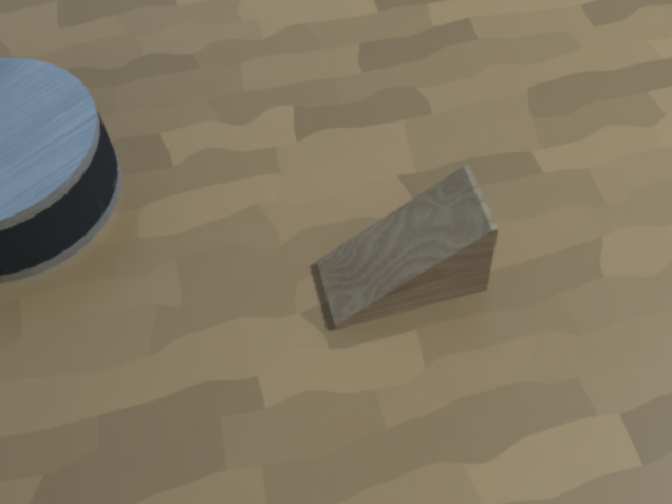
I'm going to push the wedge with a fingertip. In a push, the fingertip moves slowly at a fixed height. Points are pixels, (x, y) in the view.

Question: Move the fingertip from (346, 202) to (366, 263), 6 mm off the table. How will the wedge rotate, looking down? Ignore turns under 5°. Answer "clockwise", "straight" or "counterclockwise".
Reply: counterclockwise
